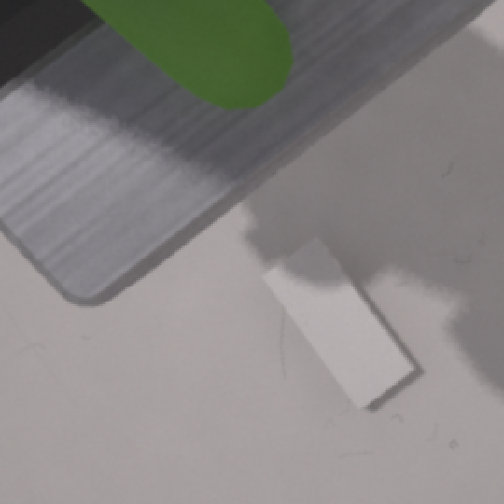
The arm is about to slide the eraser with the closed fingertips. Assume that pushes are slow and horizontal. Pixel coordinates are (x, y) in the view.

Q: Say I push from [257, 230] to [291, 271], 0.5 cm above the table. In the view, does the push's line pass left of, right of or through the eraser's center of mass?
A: Through it

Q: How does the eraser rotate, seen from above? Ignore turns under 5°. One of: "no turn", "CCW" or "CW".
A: no turn
